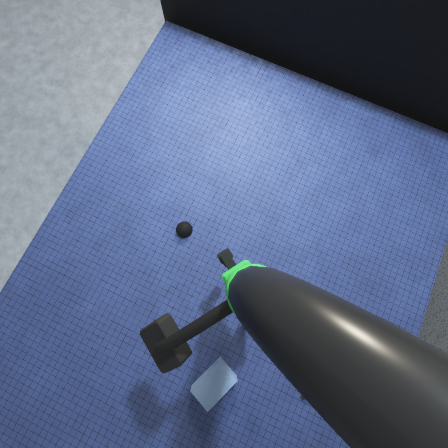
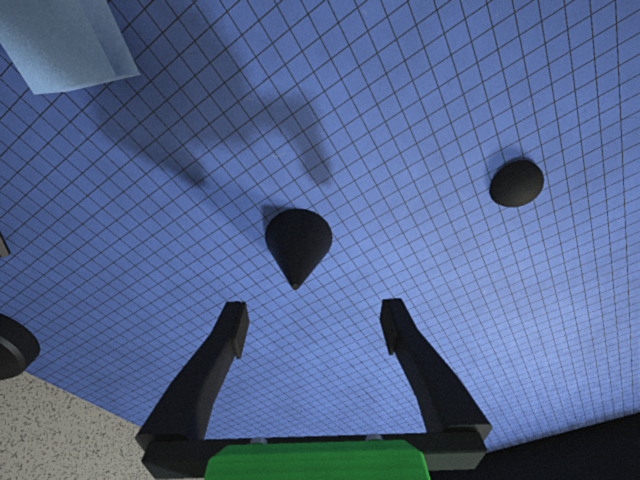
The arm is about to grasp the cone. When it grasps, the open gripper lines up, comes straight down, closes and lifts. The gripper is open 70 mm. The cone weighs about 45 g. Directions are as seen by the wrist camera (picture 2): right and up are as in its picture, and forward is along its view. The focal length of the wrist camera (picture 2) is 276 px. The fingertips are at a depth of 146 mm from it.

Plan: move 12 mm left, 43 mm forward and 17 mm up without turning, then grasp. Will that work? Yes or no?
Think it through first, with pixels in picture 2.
Open fingertips: [246, 269] and [348, 268]
Their height above the table: 41 mm
Way in: clear.
The fingers overlap it by 17 mm from their tips.
Width at the pads: 18 mm
Once gripped, the pads press on it about 25° from head-on.
Weight: about 45 g
Center of mass: [298, 250], 1 mm horizontally from the middle of where it's gripped
The pads can hold that.
Answer: Yes

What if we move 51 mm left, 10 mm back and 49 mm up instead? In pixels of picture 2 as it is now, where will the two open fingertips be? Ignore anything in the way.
[138, 217] and [281, 215]

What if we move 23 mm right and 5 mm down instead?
[291, 322] and [423, 319]
